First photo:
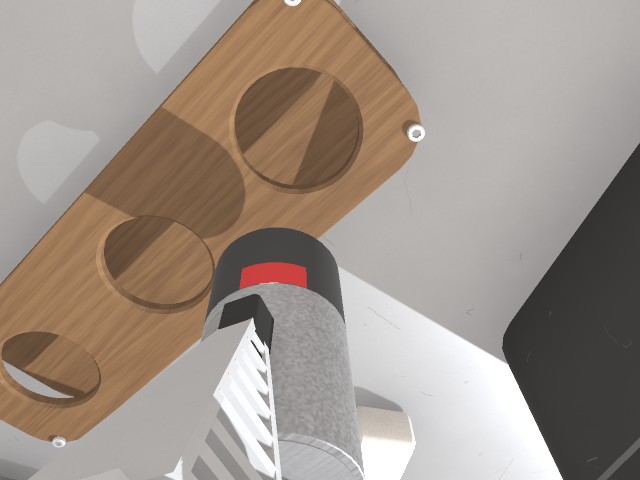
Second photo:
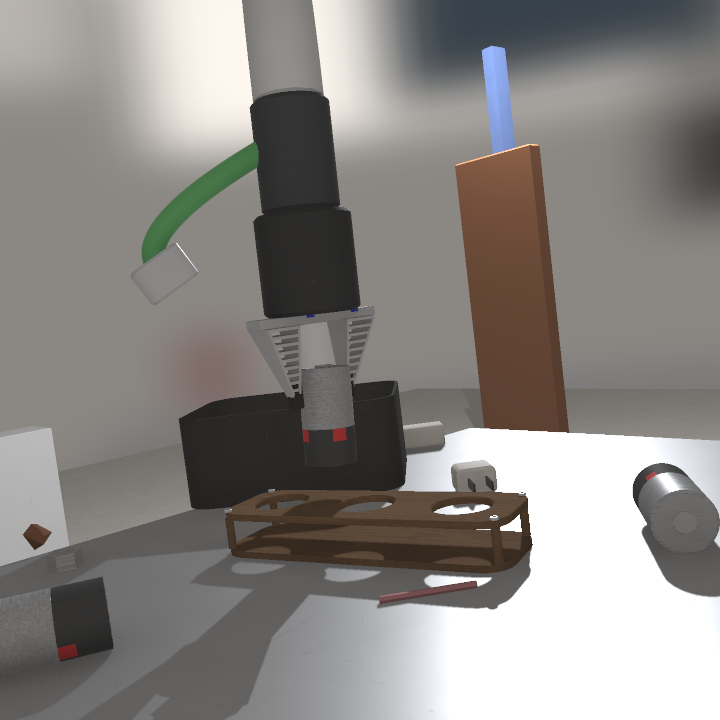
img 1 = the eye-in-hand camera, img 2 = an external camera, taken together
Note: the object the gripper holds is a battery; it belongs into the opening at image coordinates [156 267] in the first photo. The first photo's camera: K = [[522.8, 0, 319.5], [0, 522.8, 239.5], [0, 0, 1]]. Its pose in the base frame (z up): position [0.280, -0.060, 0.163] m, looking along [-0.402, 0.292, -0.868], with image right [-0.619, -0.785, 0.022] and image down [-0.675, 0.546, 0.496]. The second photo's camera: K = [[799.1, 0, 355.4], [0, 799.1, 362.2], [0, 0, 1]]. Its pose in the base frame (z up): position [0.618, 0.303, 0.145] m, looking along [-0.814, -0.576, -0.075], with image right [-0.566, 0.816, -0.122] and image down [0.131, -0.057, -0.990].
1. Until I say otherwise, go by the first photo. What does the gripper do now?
Tilt the battery's back end 2° left and 2° to the near side, pivoting on its tip. Shift the battery 34 mm left and 20 mm to the far side. Then slide it straight in.
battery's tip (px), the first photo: (277, 279)
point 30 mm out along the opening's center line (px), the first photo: (127, 330)
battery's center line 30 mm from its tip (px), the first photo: (274, 361)
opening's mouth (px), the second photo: (365, 503)
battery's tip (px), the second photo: (331, 462)
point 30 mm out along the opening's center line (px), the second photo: (359, 453)
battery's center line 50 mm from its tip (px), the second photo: (325, 384)
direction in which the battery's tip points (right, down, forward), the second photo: [0.08, 1.00, 0.04]
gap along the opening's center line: 20 mm
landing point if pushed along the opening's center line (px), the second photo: (335, 493)
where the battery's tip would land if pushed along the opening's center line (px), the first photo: (280, 242)
